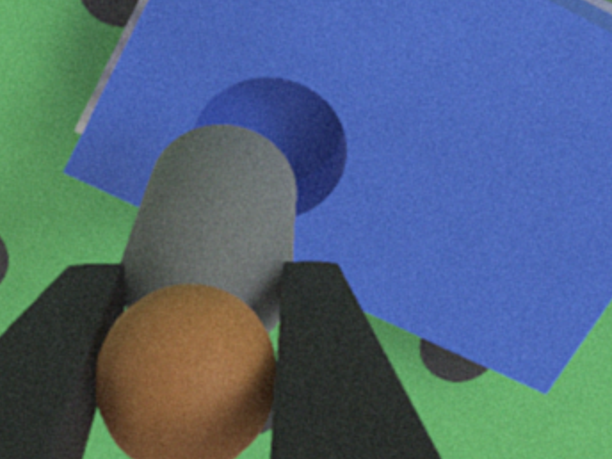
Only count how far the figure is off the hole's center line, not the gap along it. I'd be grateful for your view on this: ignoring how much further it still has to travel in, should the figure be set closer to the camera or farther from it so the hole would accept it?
farther
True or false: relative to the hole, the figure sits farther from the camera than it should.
False
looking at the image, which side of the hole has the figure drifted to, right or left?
left
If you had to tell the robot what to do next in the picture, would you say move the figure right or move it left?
I'd say move it right.
